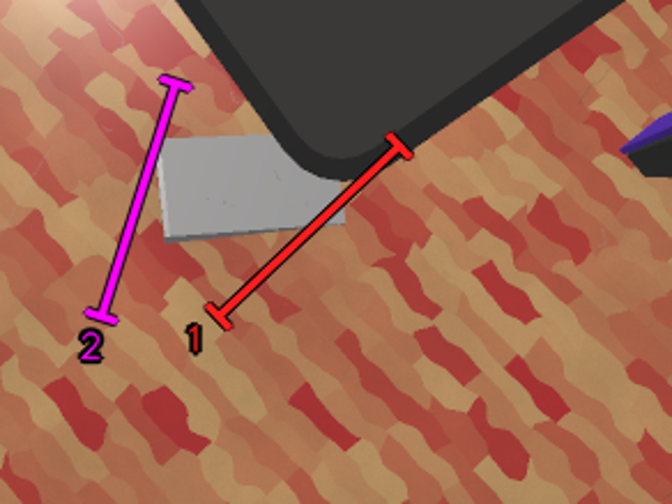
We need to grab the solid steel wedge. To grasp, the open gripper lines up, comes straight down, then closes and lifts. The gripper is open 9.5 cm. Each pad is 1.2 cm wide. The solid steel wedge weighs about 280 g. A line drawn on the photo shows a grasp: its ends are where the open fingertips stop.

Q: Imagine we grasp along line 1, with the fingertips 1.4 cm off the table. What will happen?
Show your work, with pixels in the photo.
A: Open fingertips: (218, 316) and (399, 146)
Way in: clear.
Between the pads: nothing. They close 0.4 cm short of it.
Answer: The fingers miss it, and close on air.
